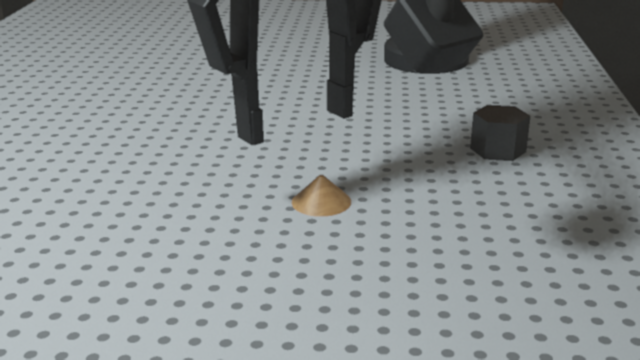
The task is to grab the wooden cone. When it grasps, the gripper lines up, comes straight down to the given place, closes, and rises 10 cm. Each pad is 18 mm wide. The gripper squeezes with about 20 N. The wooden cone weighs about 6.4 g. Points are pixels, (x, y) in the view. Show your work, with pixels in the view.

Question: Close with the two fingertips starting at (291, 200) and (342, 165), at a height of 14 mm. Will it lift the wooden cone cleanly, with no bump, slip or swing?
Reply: Way in: clear.
The fingers overlap it by 7 mm from their tips.
They meet a corner or a slope.
That's too steep for friction to hold.
Answer: No
